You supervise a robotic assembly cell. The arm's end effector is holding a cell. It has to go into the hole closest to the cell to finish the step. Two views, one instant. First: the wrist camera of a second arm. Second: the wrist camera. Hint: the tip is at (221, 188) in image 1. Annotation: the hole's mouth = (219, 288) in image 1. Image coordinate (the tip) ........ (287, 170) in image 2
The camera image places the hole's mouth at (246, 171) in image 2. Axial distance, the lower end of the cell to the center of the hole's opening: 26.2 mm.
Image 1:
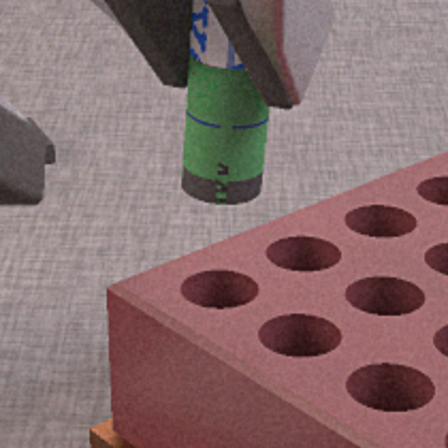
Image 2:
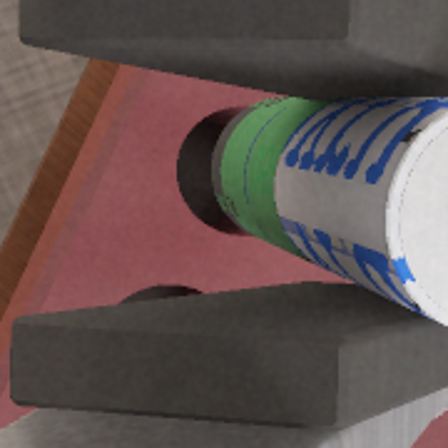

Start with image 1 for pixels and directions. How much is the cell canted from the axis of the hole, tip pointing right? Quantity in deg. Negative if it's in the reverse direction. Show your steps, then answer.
Tip at (221, 188)
30 mm back along its center line: (232, 60)
If it were straight, that would be at (222, 60)
The difference has a component of 9.5 px right
At about 4.65 px/mm, that's 9.5 / 4.65 = 2.0 mm
Its back end leans asin(2.0 / 30) = 4° that way, so its tip points left
Answer: -4

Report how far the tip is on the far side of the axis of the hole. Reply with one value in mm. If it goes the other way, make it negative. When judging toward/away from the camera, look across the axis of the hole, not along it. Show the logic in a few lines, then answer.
Tip at (221, 188), hole at (219, 288)
Gap along the axis ≈ 26.2 mm
Pushed straight in, it lands at (219, 288)
Its miss has a component of 0.1 px farther from the camera
Scale that way ≈ 2.07 px/mm
Offset = 0.1 / 2.07 = 0.0 mm
Answer: 0.0
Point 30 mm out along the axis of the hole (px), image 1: (220, 172)
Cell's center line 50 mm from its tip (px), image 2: (432, 202)
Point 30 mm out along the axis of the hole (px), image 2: (294, 169)
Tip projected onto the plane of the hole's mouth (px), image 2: (246, 171)
